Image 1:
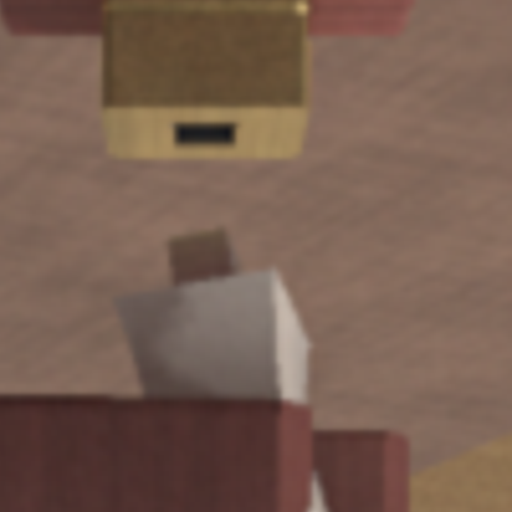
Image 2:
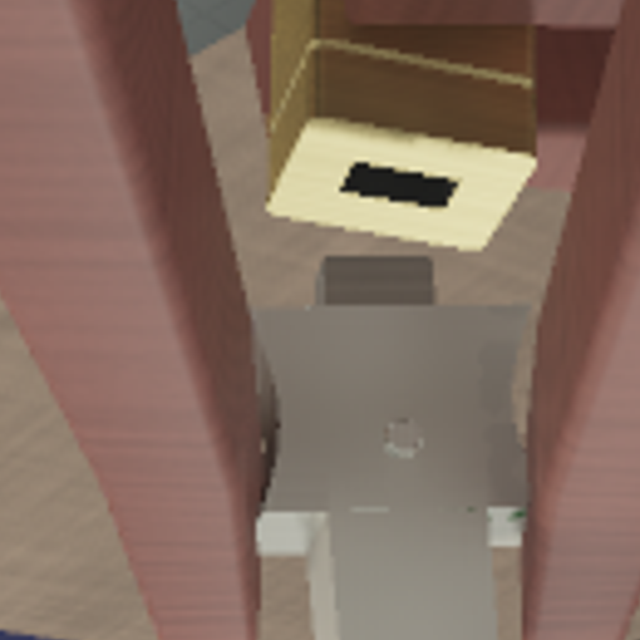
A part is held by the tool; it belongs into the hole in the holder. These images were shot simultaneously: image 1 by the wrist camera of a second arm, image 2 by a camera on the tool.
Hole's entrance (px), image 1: (204, 133)
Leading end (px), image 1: (204, 247)
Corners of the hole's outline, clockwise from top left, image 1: (172, 121), (237, 121), (235, 145), (173, 145)
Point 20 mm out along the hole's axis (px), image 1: (204, 442)
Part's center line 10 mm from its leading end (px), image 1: (226, 396)
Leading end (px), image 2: (372, 265)
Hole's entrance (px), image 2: (399, 186)
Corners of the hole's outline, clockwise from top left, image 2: (354, 160), (461, 180), (443, 210), (338, 191)
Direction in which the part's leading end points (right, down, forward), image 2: [-0.08, -0.97, 0.23]
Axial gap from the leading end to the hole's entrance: 7.2 mm
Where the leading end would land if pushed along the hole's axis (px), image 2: (373, 181)
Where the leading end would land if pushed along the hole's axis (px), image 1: (204, 139)
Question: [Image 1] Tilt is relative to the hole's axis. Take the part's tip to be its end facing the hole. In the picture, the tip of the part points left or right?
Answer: left
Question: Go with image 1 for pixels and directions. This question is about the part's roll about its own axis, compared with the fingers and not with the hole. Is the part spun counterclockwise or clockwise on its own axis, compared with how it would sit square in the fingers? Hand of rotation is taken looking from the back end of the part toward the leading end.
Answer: Clockwise
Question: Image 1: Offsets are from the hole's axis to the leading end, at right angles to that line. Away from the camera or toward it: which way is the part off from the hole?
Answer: away
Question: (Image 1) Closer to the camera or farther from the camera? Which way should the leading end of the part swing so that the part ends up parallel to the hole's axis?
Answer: Closer
